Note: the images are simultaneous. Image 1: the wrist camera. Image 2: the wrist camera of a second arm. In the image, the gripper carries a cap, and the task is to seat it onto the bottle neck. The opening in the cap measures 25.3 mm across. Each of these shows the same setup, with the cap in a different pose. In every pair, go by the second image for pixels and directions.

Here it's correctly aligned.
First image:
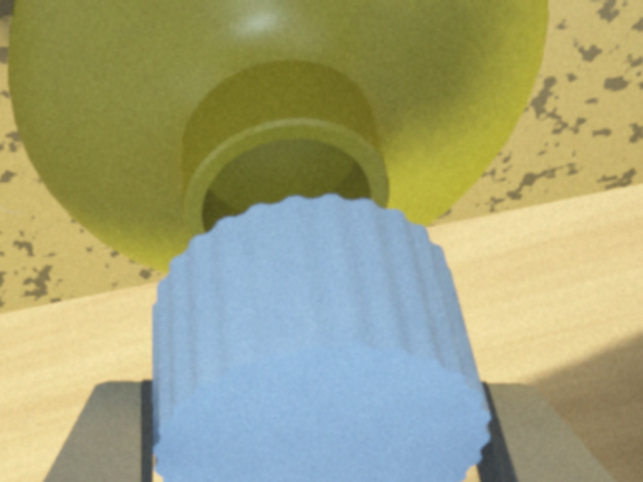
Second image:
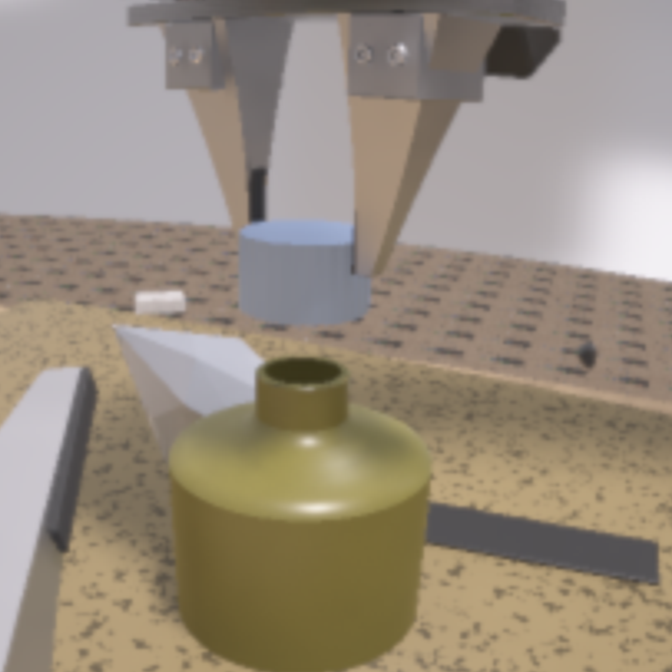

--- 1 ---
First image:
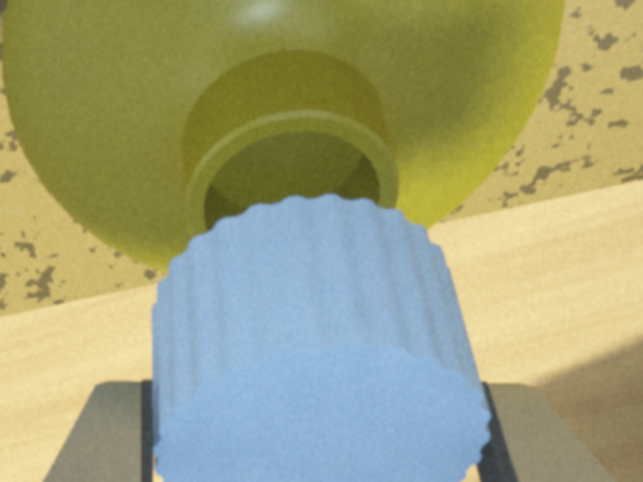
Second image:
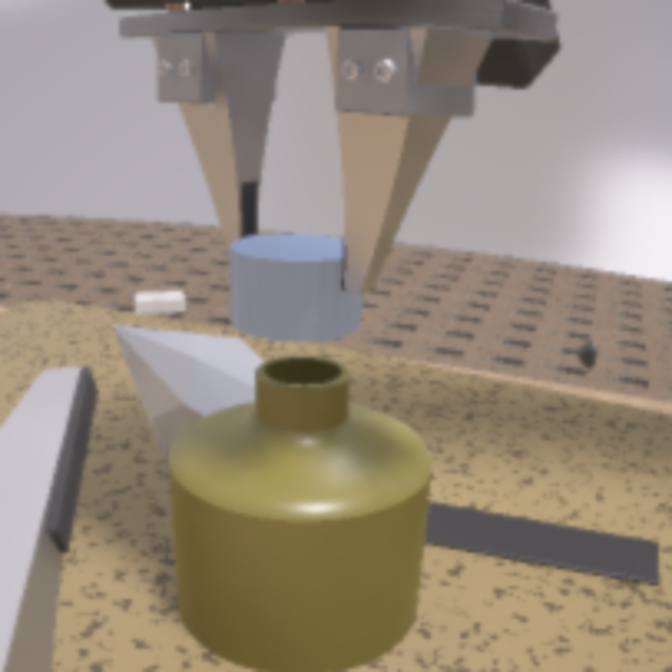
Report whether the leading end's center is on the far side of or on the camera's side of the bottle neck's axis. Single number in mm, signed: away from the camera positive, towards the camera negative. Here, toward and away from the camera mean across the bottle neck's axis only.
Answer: -2
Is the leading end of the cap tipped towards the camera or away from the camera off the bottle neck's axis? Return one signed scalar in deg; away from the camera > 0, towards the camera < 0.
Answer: 0
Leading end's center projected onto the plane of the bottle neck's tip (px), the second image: [294, 373]

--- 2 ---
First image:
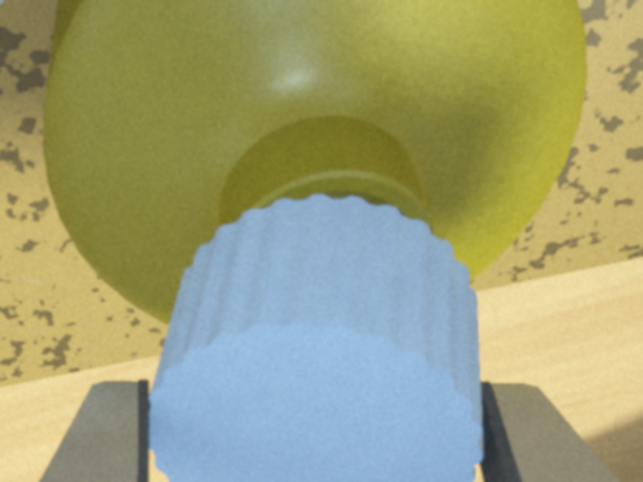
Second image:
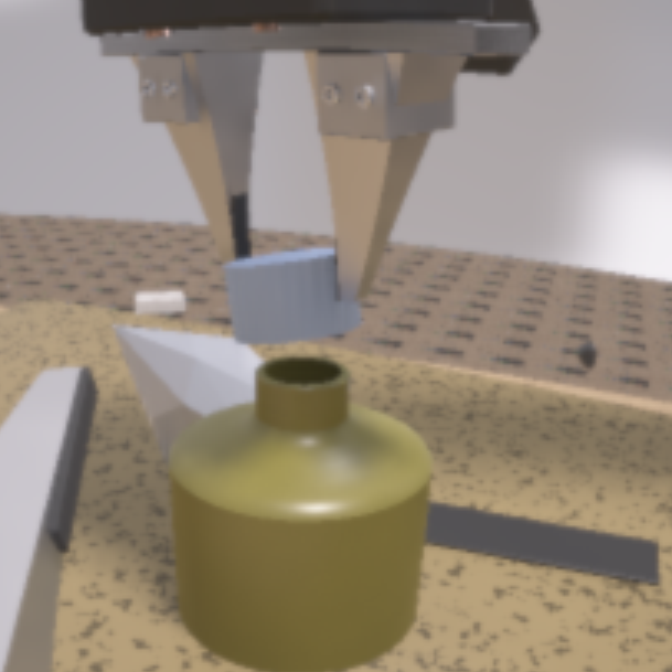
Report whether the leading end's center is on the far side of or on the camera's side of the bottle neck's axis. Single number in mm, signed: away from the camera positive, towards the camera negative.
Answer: 1
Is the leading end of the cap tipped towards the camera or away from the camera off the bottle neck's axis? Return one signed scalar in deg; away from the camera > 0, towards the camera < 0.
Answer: -8
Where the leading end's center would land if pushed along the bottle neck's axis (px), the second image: [297, 368]
